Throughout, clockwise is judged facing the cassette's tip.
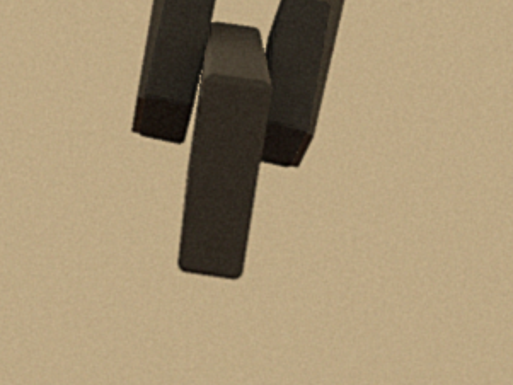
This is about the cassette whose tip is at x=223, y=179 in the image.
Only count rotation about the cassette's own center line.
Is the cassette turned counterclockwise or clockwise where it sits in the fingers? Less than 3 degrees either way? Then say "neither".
Counterclockwise
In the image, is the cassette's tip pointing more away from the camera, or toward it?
Toward
